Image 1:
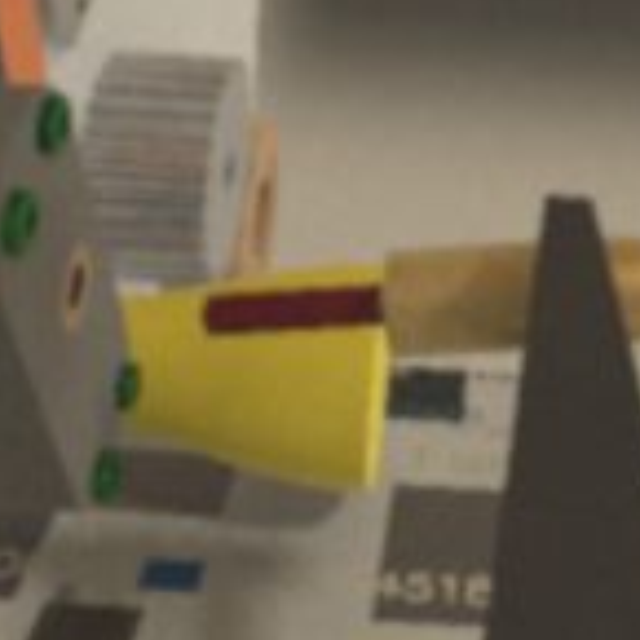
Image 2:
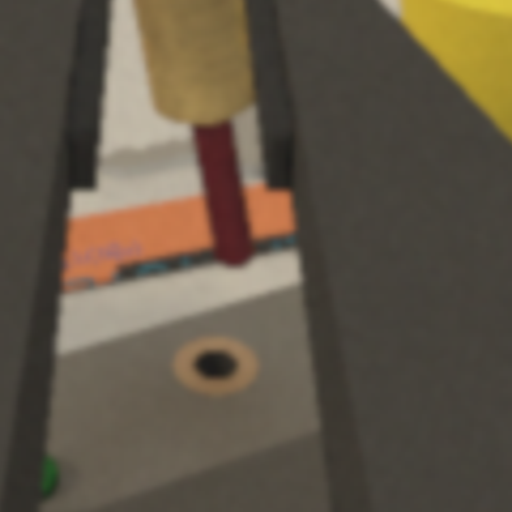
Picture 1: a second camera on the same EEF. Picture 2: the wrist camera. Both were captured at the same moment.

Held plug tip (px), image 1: (205, 315)
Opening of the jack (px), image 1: (76, 286)
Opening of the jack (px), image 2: (215, 365)
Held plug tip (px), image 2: (236, 260)
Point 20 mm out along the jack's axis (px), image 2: (214, 188)
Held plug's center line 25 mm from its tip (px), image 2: (194, 26)
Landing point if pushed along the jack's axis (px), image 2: (236, 368)
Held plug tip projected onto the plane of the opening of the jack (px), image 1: (75, 307)
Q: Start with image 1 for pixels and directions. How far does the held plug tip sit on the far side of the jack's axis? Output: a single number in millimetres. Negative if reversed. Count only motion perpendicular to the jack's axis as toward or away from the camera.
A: +1
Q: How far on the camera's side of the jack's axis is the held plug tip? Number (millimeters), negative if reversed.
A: -1
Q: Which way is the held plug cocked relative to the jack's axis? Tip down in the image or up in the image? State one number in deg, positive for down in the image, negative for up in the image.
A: +6.8
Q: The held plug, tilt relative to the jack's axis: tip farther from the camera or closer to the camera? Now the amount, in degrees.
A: Farther, 5.5°
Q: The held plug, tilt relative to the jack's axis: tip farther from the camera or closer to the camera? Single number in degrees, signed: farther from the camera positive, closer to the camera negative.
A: +5.5
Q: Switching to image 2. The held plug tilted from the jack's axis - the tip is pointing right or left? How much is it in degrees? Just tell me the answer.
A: Right, 8.7°
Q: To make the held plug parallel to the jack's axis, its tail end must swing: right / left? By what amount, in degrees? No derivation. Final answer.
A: Right, 8.7°
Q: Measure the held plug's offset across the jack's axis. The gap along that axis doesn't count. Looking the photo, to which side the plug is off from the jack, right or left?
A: Right
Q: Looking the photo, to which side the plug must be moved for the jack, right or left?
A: Left
